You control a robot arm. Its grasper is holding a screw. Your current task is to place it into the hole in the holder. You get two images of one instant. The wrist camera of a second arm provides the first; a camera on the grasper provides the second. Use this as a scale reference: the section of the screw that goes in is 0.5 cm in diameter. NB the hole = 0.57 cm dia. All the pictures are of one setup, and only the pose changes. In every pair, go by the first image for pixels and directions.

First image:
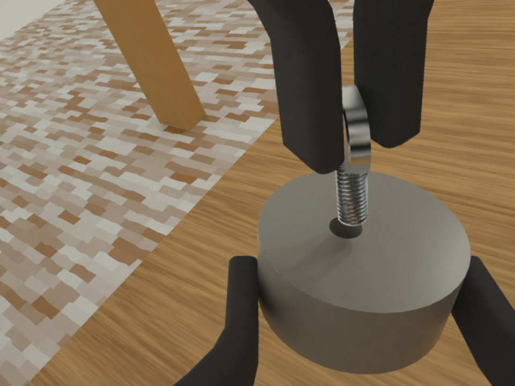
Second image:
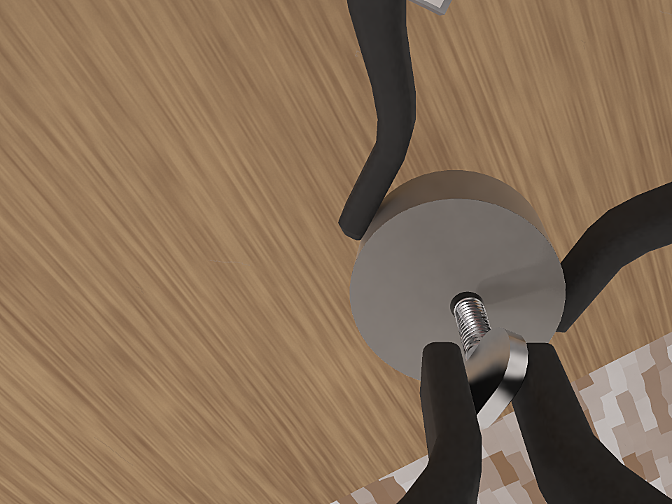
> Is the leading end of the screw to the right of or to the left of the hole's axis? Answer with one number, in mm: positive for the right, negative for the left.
0.9
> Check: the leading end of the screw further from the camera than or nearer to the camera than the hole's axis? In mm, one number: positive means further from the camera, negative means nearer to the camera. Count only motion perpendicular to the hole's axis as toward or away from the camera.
-1.0
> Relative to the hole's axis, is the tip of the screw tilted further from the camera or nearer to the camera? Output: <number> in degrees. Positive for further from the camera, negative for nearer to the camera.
0
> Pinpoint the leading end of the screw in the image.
[352, 217]
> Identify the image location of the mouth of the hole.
[345, 227]

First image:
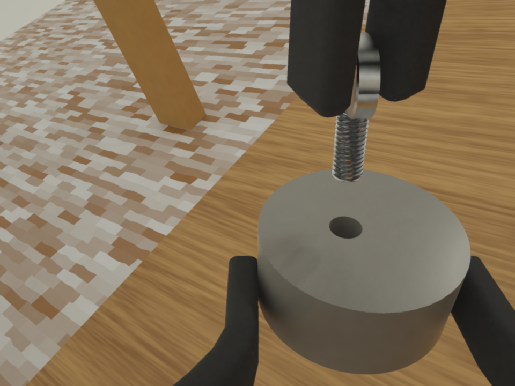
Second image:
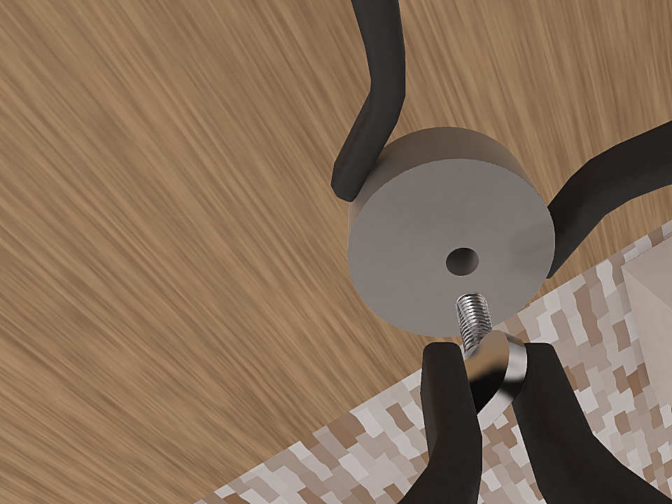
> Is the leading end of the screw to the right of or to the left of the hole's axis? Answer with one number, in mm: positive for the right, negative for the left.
-1.2
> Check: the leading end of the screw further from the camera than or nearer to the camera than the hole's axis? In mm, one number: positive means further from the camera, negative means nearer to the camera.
1.5
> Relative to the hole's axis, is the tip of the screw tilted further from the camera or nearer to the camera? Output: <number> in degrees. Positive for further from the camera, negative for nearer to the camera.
-5
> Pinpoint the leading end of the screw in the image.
[346, 175]
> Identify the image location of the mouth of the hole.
[345, 227]

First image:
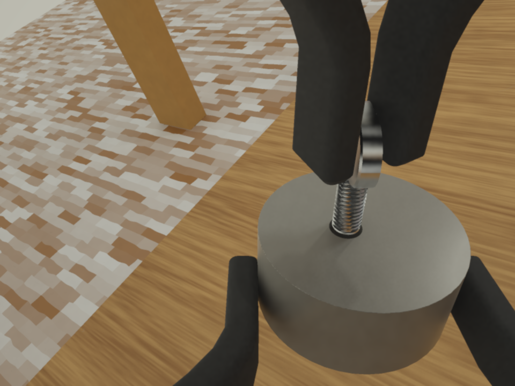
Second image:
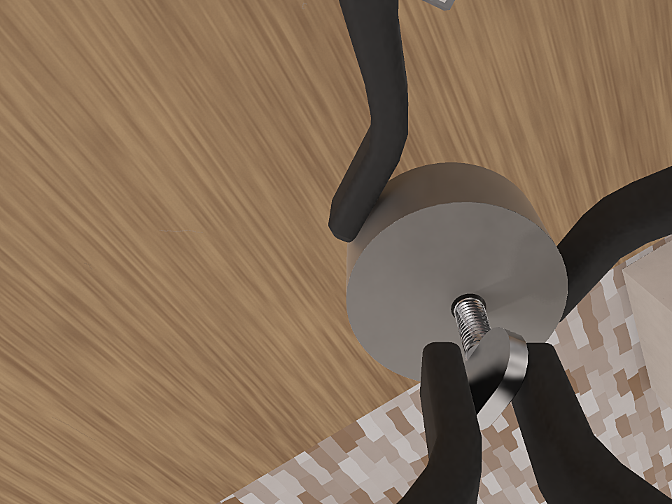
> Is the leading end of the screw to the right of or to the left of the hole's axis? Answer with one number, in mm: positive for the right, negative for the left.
0.0
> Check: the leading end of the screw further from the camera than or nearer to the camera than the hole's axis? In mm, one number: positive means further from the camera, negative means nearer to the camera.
0.0
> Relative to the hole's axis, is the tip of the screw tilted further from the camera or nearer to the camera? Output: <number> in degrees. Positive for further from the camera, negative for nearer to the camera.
0
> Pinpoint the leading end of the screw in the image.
[345, 225]
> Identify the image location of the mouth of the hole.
[345, 227]

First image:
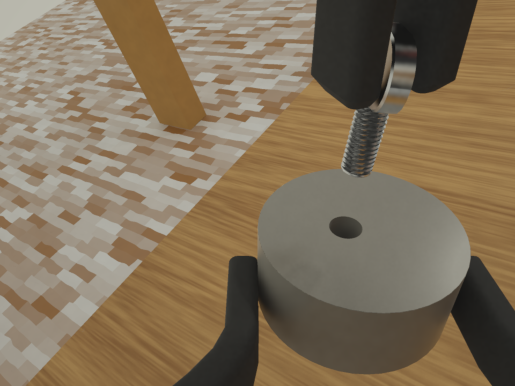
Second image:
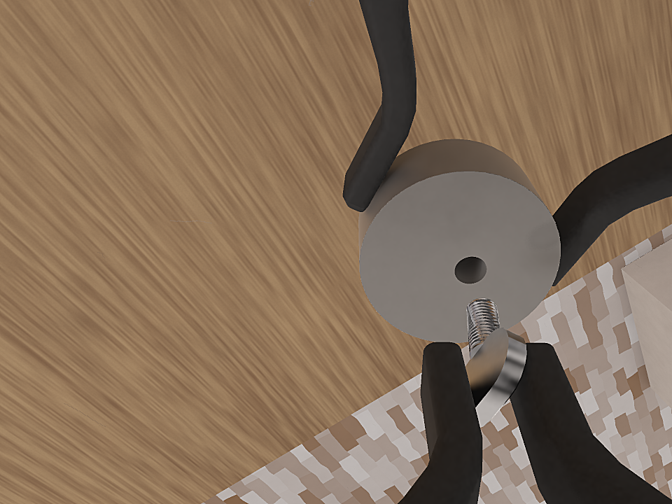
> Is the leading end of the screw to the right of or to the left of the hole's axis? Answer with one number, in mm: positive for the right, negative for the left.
0.1
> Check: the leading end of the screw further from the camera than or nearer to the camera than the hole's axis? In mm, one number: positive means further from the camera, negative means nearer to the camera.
0.2
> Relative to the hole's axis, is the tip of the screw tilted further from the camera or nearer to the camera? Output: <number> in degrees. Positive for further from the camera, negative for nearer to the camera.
-5
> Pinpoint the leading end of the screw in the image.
[355, 169]
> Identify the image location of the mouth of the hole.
[345, 227]

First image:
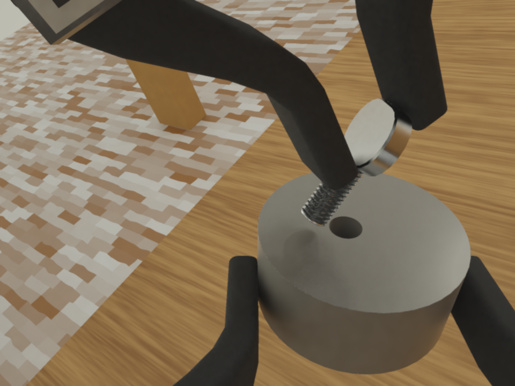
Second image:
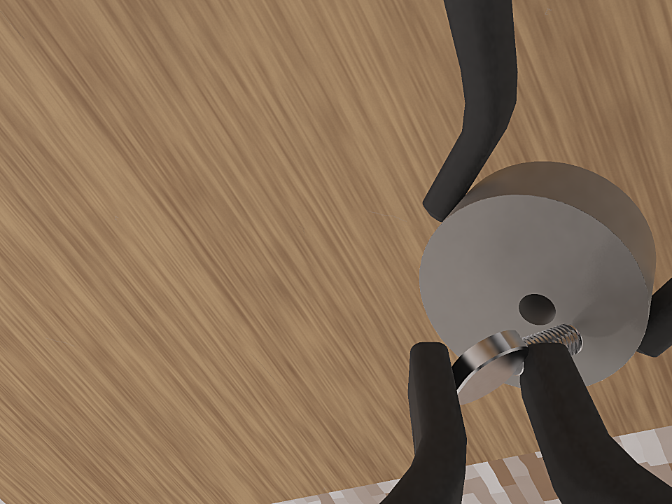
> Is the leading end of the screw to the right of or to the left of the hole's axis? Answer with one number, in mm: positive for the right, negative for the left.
-5.7
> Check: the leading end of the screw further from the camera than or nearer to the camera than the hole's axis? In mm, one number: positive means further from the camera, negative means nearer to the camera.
-2.2
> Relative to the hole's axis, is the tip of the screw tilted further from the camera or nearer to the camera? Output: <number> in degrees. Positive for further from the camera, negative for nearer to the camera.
-21
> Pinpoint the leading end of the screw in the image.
[312, 217]
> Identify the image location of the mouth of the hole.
[345, 227]

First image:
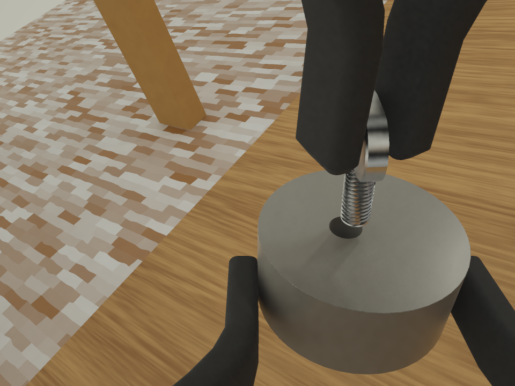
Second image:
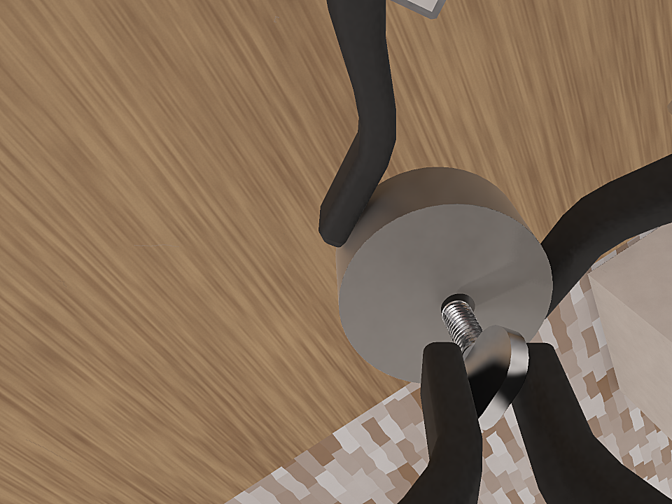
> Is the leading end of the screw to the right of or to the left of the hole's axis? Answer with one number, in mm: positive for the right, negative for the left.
1.2
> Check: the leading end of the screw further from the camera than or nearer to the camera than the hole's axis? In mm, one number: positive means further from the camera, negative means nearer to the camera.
0.0
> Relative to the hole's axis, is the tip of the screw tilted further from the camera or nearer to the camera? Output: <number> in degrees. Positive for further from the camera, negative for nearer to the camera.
3
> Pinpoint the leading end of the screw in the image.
[354, 217]
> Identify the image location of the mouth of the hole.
[345, 227]
